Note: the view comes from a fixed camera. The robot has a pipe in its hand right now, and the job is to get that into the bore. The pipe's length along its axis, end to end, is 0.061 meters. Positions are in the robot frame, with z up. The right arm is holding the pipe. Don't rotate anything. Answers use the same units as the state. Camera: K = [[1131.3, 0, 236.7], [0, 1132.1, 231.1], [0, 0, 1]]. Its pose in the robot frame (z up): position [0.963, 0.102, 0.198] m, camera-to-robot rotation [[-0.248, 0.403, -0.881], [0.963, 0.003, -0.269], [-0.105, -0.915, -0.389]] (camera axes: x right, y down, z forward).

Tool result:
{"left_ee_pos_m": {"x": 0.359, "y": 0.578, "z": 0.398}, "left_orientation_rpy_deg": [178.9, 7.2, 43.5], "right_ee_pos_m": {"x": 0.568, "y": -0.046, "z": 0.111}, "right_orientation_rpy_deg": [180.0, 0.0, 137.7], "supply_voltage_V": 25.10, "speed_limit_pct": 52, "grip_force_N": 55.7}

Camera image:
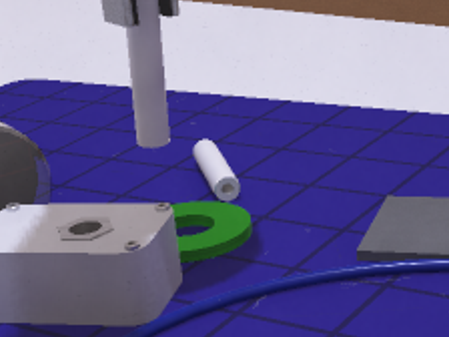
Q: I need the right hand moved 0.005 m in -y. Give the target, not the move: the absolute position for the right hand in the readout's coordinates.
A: {"x": 0.568, "y": -0.051, "z": 0.111}
